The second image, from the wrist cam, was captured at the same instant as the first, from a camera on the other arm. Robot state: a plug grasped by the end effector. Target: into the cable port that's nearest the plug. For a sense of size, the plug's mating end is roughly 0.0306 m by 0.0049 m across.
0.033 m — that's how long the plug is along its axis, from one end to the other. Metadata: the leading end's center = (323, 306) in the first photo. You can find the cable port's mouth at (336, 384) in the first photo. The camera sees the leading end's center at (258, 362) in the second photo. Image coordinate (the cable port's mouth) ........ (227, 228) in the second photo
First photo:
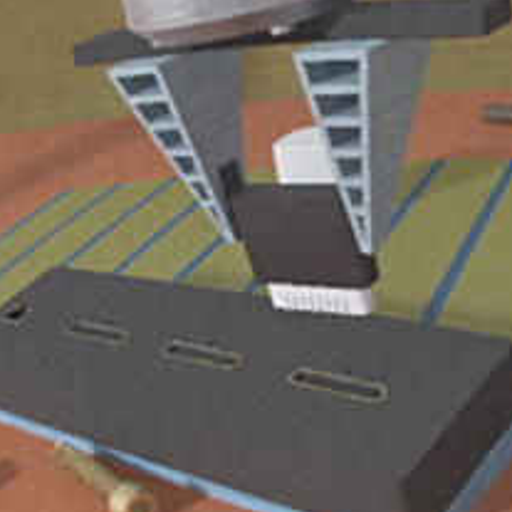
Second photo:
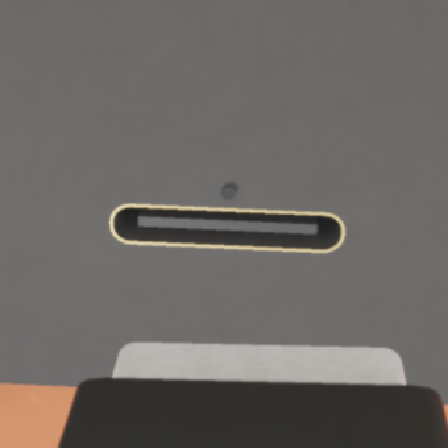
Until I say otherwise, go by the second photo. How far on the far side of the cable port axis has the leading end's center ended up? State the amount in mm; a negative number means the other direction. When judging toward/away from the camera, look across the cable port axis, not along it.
0.9

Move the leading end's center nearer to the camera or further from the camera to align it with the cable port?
nearer

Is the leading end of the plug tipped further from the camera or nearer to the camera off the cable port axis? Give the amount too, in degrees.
1 degree further

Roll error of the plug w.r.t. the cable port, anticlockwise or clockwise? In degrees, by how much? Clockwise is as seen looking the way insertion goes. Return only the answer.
3 degrees anticlockwise

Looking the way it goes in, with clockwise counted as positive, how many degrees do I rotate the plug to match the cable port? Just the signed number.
+3

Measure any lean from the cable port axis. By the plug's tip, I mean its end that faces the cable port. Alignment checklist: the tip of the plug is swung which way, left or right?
right

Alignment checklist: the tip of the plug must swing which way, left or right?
left

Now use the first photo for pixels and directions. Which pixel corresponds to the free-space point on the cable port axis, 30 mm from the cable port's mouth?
(309, 291)

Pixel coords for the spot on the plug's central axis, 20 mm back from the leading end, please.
(303, 236)

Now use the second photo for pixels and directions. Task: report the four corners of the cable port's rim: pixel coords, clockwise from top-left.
(113, 205), (342, 215), (338, 251), (114, 240)

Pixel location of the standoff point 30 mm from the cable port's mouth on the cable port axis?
(220, 375)

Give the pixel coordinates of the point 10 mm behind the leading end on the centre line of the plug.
(256, 427)

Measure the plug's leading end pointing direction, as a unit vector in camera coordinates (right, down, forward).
[0.06, -0.35, 0.94]

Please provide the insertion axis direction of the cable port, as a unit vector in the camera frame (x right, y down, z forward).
[0.03, -0.37, 0.93]

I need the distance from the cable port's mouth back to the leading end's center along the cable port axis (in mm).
26.7

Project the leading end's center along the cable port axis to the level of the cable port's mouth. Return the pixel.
(256, 234)

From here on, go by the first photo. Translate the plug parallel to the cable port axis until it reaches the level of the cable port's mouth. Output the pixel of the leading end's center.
(346, 388)
